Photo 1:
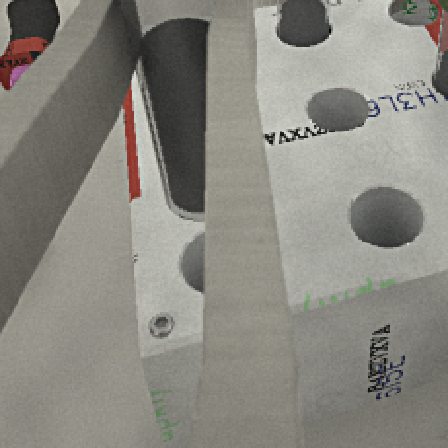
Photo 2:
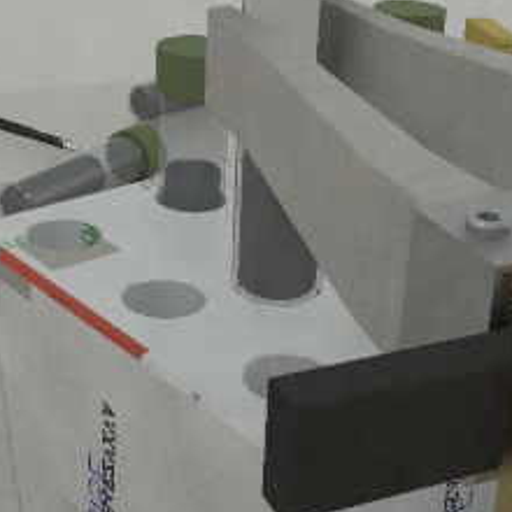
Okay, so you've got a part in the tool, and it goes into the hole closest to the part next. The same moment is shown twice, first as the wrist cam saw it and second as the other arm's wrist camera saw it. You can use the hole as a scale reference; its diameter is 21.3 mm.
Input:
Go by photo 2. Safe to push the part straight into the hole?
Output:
No. Move the part 5 mm right and 2 mm closer to the camera. Then slide it straight in.
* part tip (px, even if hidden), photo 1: (206, 190)
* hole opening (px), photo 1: (222, 257)
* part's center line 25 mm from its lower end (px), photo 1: (193, 118)
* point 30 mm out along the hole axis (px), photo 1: (212, 179)
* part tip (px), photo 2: (276, 286)
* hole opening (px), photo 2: (290, 376)
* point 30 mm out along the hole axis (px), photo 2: (299, 256)
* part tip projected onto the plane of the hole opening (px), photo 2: (269, 369)
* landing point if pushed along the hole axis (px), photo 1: (213, 243)
